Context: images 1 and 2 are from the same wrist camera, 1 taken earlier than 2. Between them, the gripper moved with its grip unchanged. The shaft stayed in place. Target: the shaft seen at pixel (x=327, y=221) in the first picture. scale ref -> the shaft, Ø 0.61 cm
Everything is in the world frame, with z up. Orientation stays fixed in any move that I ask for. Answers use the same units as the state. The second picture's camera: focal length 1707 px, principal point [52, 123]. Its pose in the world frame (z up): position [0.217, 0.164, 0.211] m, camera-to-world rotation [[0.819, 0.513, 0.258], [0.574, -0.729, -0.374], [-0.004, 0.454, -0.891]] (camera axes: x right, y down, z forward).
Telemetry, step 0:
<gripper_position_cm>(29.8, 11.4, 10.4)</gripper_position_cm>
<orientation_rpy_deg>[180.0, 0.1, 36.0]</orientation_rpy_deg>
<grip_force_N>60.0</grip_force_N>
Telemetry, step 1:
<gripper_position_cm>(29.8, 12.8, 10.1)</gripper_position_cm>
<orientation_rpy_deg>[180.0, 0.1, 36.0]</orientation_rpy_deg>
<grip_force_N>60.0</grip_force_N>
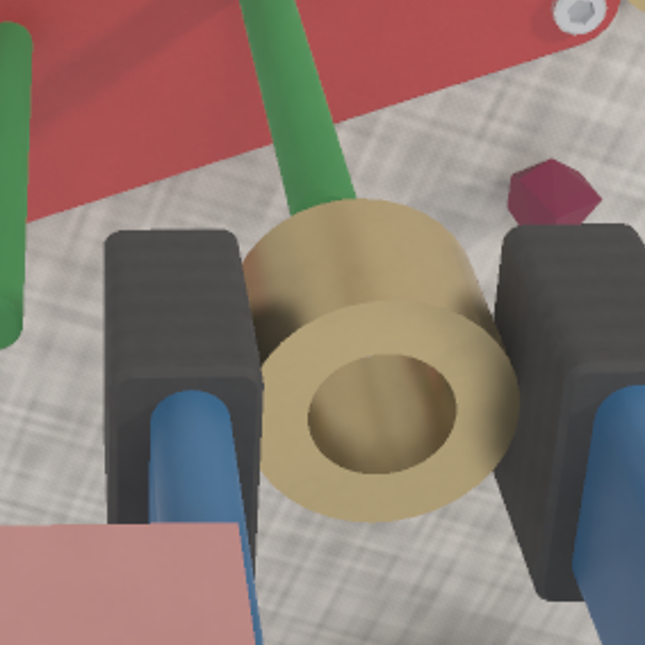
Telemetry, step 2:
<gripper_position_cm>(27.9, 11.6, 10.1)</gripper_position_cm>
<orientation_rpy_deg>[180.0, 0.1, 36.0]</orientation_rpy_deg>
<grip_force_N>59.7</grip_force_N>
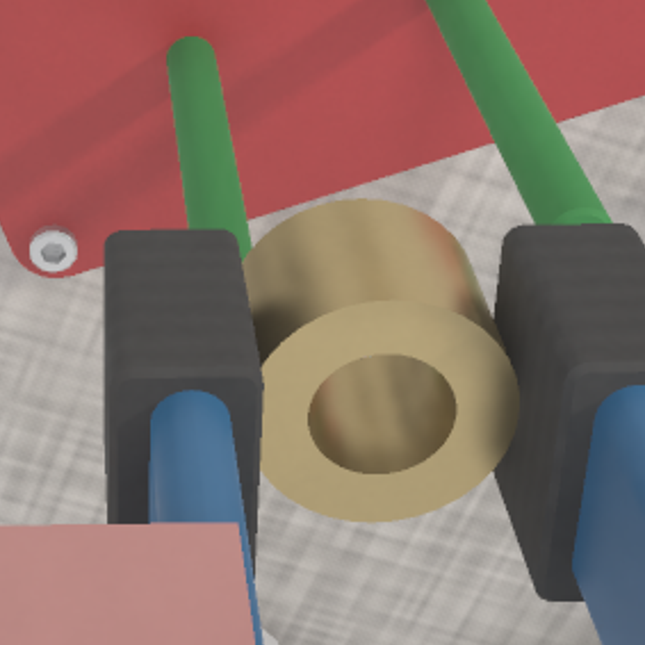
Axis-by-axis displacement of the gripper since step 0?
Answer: (-1.9, 0.2, -0.3)
